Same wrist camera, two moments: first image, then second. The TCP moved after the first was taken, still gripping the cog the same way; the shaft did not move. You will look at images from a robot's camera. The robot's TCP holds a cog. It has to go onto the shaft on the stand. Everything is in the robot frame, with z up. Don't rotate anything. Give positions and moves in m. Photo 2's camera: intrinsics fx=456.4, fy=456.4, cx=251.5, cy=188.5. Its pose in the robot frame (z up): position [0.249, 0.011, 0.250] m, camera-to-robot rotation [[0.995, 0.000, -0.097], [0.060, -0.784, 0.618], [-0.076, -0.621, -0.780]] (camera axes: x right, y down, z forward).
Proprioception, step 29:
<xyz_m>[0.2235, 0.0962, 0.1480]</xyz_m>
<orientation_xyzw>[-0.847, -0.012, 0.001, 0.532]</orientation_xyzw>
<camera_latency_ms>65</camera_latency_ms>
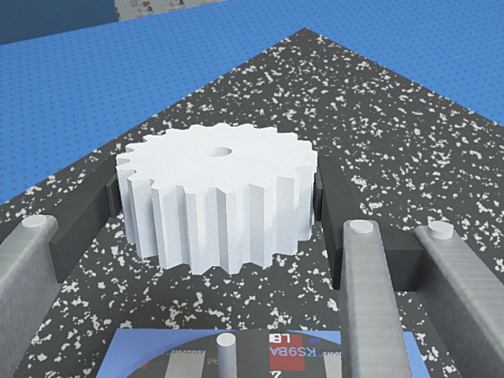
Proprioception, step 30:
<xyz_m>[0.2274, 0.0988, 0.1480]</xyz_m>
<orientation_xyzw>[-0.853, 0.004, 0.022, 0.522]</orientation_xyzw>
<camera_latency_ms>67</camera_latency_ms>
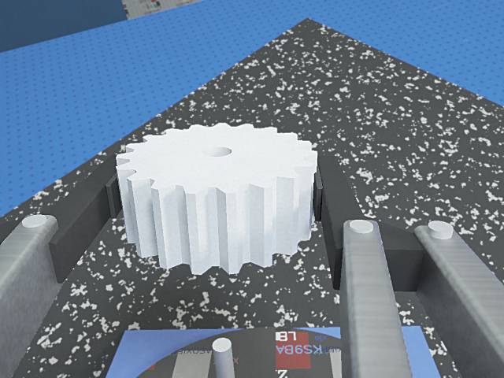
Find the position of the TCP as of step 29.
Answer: [0.2235, 0.0962, 0.1480]

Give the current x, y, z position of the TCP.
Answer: [0.2274, 0.0988, 0.1480]

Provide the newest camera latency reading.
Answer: 67 ms
